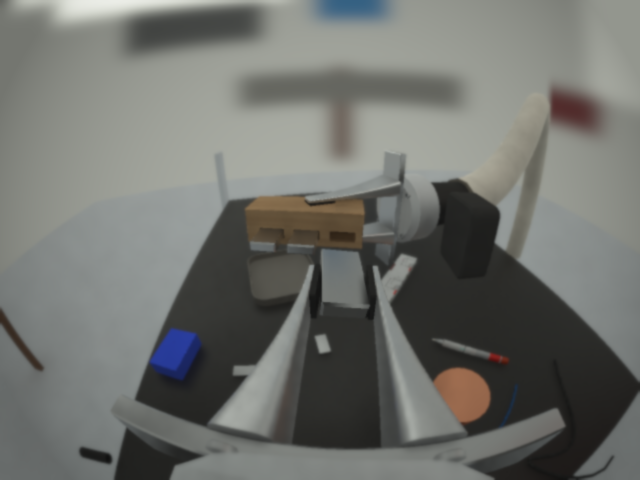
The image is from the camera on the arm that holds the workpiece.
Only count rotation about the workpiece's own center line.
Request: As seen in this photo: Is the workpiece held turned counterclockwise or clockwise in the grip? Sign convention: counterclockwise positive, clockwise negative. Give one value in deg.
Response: -8
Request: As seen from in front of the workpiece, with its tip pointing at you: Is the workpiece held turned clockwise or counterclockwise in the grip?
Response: counterclockwise
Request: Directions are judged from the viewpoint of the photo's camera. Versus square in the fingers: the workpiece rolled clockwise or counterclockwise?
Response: clockwise
